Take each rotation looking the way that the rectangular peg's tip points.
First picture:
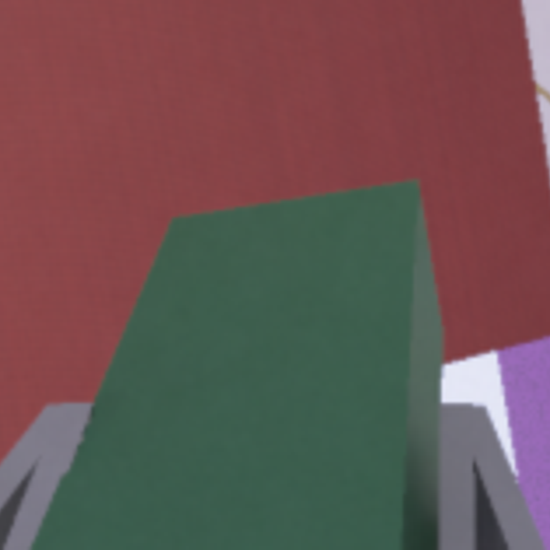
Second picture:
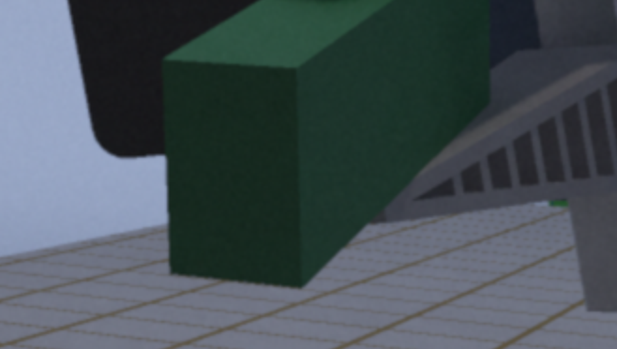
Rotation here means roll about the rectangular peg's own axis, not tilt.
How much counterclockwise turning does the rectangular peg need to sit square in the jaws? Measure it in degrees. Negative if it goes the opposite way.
-9

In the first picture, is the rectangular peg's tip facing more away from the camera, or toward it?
Away
